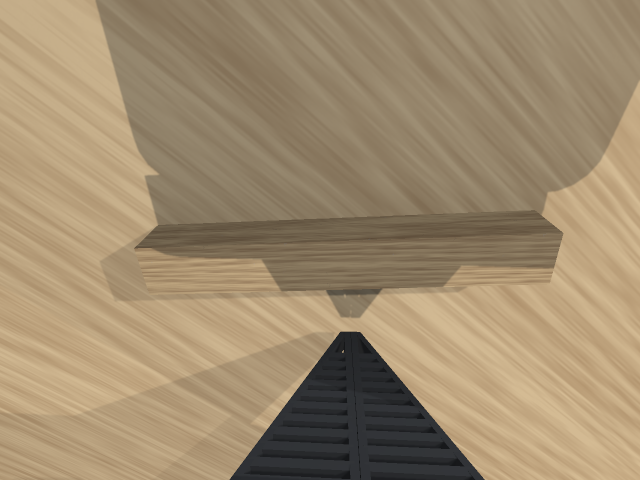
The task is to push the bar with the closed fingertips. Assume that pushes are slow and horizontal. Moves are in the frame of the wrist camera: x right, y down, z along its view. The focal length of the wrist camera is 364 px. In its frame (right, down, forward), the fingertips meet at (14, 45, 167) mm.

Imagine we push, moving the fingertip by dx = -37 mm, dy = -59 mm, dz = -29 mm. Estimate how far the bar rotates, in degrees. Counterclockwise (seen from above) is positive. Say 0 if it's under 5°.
-25

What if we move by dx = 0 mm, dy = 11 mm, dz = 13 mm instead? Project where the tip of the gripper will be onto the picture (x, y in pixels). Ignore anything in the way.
(347, 353)
